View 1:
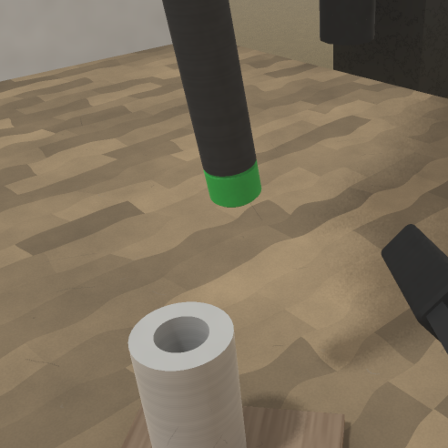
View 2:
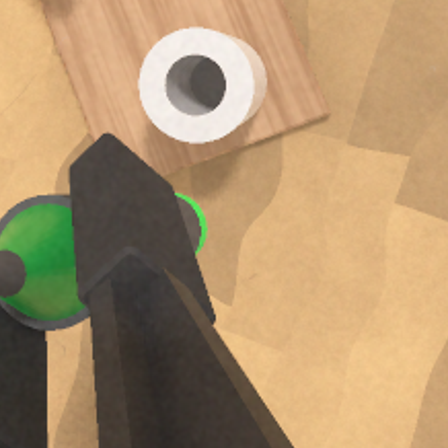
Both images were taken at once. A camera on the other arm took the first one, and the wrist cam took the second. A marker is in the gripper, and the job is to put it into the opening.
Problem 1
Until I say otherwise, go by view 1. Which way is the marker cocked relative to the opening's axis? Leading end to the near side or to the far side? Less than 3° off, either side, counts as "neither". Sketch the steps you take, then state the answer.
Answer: If it were straight, the marker would be seen about 63° from end-on
It's seen about 57° from end-on
Its tail end leans 63 - 57 = 6° to the near side, so its leading end points to the far side
=> Far side
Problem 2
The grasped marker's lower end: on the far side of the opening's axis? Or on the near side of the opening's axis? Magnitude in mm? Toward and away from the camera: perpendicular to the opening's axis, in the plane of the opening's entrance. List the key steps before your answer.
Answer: Leading end at (236, 194), opening at (181, 333)
Gap along the axis ≈ 30.5 mm
Pushed straight in, it lands at (243, 278)
Its miss has a component of 46.1 px to the far side
Scale that way ≈ 1.99 px/mm
Offset = 46.1 / 1.99 = 23.2 mm
=> Far side, 23.2 mm
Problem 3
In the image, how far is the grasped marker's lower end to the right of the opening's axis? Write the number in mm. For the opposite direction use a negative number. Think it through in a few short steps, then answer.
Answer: Leading end at (236, 194), opening at (181, 333)
Gap along the axis ≈ 30.5 mm
Pushed straight in, it lands at (243, 278)
Its miss has a component of 68.6 px right
Scale that way ≈ 3.33 px/mm
Offset = 68.6 / 3.33 = 20.6 mm
=> 20.6
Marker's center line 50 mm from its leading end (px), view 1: (200, 23)
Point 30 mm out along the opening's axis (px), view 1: (166, 244)
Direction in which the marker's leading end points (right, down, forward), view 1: [0.10, 0.77, 0.63]
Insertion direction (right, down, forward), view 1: [0.02, 0.85, 0.53]
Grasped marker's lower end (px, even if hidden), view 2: (172, 227)
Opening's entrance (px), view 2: (195, 85)
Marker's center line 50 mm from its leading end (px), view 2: (125, 240)
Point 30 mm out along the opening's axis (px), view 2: (175, 88)
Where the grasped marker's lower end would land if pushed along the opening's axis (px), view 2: (193, 205)
